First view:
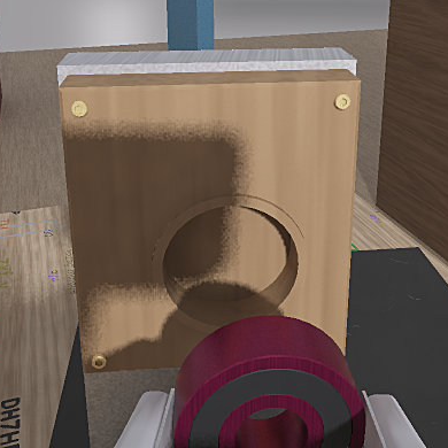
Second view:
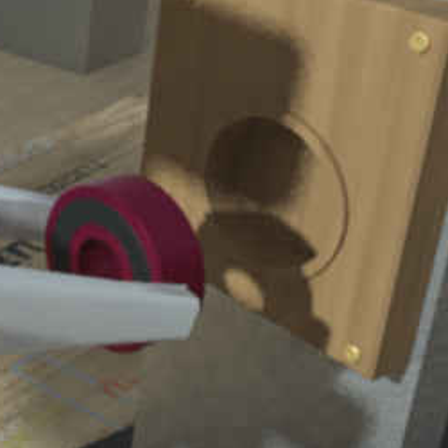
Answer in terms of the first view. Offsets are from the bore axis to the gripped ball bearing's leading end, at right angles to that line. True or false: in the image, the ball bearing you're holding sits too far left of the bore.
False
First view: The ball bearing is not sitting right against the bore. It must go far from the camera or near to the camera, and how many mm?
Near to the camera, by 4.0 mm.
